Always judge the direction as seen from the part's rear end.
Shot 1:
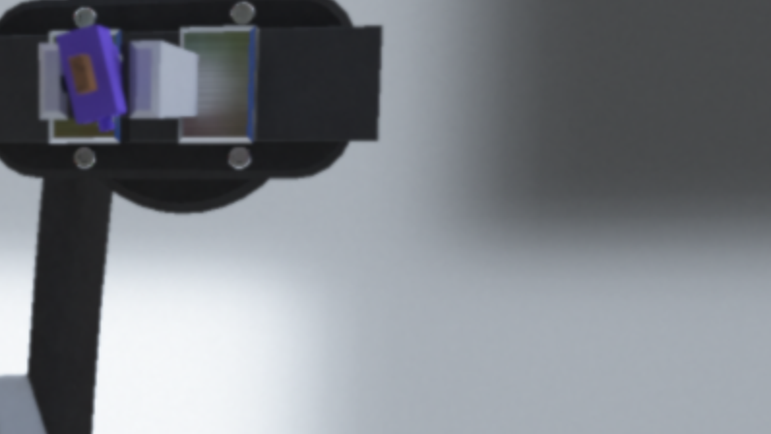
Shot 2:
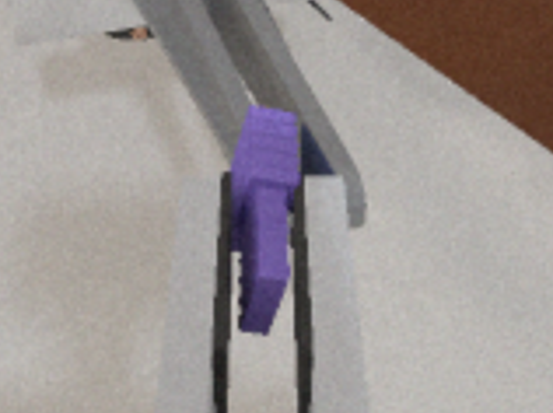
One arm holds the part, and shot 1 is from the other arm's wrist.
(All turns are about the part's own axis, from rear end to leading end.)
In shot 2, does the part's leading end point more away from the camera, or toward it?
Away

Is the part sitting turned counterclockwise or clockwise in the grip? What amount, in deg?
Clockwise, 14.2°

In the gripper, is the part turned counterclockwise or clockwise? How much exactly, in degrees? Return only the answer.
Clockwise, 14.2°
